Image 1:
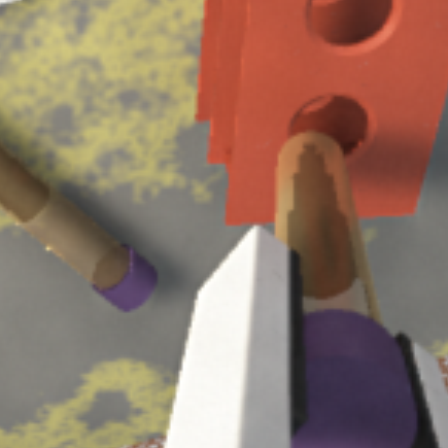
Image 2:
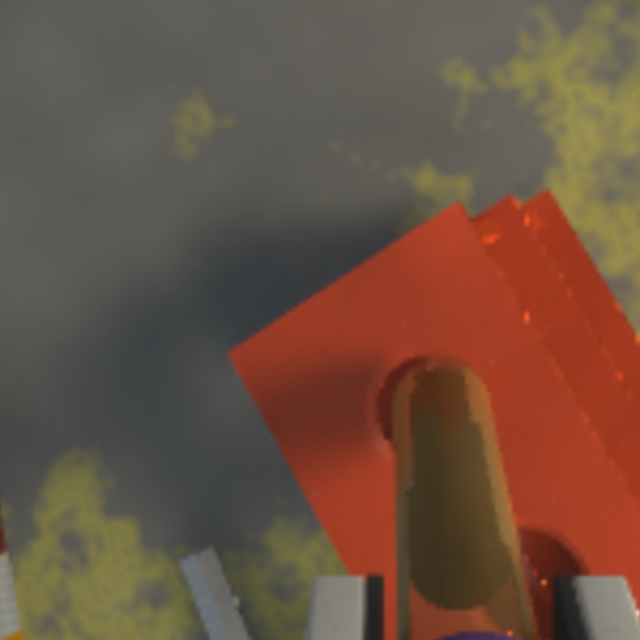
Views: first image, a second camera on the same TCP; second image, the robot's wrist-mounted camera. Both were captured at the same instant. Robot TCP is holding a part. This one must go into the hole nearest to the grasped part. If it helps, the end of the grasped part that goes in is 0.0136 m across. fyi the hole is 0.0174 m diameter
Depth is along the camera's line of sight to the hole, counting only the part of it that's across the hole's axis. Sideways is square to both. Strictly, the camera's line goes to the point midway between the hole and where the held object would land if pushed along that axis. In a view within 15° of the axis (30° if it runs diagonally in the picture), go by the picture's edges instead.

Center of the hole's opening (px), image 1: (331, 132)
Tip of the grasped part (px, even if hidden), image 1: (310, 162)
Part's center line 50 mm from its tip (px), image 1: (320, 254)
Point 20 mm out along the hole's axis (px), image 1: (359, 189)
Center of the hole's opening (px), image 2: (427, 414)
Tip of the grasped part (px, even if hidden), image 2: (440, 404)
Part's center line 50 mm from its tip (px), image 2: (457, 547)
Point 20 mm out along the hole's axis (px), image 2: (372, 439)
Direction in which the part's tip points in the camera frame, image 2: [0.00, -0.20, 0.98]
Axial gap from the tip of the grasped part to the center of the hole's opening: 11 mm
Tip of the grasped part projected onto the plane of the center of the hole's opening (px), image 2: (468, 391)
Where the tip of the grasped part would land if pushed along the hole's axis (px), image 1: (297, 132)
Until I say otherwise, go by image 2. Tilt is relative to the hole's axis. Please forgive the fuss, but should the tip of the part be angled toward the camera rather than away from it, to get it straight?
Yes
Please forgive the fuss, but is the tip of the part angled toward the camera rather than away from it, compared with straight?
No
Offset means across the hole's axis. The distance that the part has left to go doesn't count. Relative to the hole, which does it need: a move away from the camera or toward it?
away
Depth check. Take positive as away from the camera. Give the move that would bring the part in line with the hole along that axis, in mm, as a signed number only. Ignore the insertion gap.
+8
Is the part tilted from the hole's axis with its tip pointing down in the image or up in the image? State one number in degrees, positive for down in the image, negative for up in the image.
-18
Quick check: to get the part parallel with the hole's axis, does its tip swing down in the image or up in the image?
Down
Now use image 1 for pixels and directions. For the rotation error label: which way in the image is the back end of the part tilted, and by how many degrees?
Left, 4°
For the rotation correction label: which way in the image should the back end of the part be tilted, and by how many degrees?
Right, 4°
